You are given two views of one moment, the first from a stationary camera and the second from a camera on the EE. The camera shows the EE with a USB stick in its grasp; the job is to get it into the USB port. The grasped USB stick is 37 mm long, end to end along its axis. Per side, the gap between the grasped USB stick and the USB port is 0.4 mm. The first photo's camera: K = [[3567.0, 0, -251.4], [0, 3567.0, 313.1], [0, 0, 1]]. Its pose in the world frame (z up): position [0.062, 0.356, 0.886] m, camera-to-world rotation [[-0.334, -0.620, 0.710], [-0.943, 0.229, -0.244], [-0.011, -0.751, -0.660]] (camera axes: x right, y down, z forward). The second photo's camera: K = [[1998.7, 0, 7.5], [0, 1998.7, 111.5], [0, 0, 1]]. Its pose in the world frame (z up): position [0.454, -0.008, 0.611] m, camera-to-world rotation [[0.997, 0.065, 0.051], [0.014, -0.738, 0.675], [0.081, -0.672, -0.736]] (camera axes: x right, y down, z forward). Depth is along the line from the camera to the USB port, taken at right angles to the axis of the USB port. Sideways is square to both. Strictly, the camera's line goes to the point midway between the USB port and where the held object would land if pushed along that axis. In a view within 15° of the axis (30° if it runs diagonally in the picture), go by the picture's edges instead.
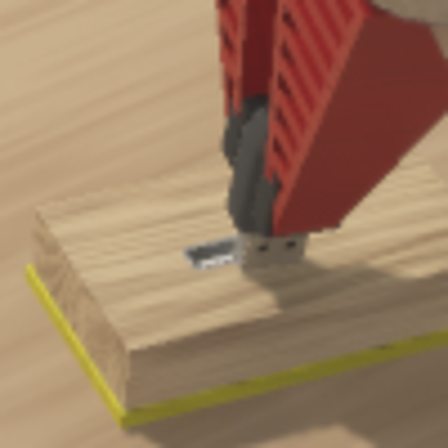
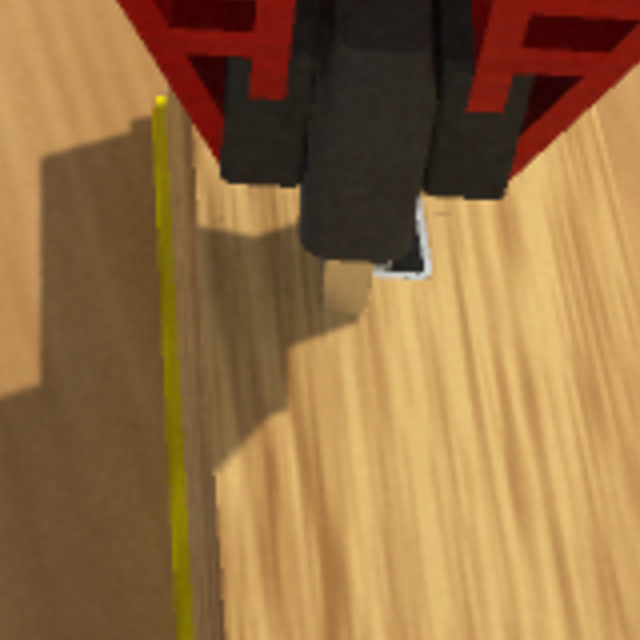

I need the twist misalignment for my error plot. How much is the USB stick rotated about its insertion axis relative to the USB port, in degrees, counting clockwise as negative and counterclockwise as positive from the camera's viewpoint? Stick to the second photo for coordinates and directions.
-6°
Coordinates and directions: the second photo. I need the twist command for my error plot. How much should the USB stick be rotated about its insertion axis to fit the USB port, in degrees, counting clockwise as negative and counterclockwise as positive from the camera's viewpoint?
6°
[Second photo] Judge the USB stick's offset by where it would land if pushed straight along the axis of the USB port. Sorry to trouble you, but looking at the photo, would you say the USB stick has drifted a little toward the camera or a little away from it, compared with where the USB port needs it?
toward
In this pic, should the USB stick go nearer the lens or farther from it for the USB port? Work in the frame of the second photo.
Farther
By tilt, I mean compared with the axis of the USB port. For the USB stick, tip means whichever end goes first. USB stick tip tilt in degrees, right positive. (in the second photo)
6
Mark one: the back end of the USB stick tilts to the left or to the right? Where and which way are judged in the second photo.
left
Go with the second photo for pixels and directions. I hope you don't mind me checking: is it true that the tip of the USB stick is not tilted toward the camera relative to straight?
Yes
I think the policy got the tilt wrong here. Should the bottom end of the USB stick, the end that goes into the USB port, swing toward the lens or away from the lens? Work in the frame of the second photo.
toward
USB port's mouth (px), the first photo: (223, 251)
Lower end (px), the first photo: (266, 259)
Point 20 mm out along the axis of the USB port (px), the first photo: (231, 166)
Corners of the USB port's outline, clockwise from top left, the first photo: (185, 250), (249, 235), (261, 252), (197, 268)
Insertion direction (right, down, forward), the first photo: [0.01, 0.75, 0.66]
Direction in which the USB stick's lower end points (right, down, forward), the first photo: [-0.06, 0.68, 0.73]
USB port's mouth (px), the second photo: (389, 219)
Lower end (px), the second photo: (342, 261)
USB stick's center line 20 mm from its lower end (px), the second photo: (362, 124)
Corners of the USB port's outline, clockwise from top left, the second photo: (355, 167), (408, 171), (425, 273), (370, 270)
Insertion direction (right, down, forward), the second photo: [-0.08, 0.67, 0.74]
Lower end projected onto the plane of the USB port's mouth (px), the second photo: (340, 266)
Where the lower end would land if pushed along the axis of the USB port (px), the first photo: (266, 262)
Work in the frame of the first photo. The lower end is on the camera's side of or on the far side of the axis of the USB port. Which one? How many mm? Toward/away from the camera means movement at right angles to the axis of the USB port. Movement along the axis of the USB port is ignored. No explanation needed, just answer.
1.7 mm to the camera's side
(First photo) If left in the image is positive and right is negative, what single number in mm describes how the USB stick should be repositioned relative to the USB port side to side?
+7.9 mm
